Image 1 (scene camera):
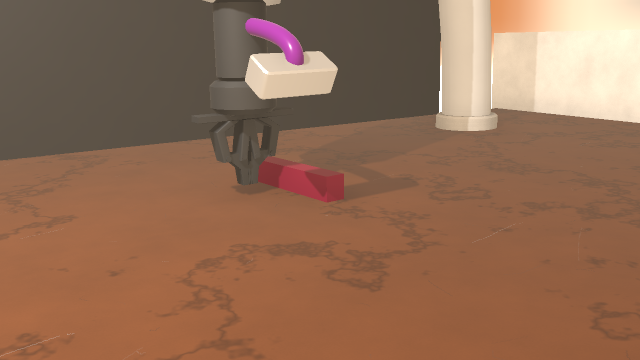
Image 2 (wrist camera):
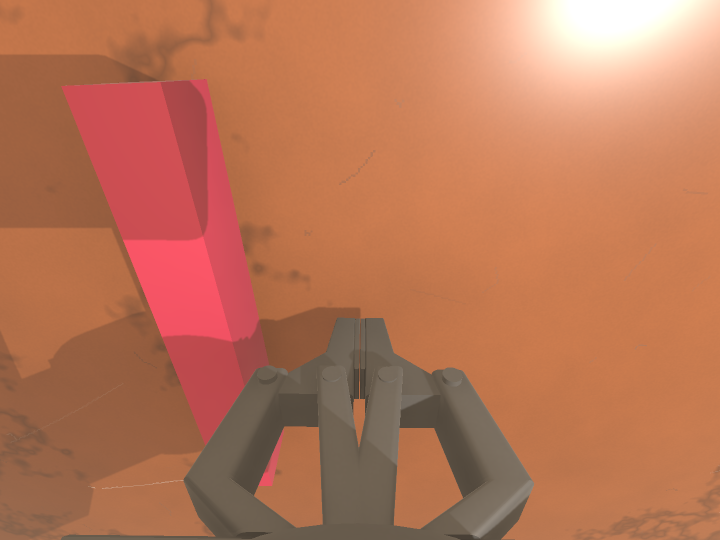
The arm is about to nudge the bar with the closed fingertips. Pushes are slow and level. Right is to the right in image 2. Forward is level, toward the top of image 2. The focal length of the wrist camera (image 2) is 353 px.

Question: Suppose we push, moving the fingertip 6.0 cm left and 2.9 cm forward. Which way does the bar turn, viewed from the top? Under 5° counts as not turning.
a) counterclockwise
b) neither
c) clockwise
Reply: a

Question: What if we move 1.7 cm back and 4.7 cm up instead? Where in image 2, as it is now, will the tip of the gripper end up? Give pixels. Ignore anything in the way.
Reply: (358, 537)
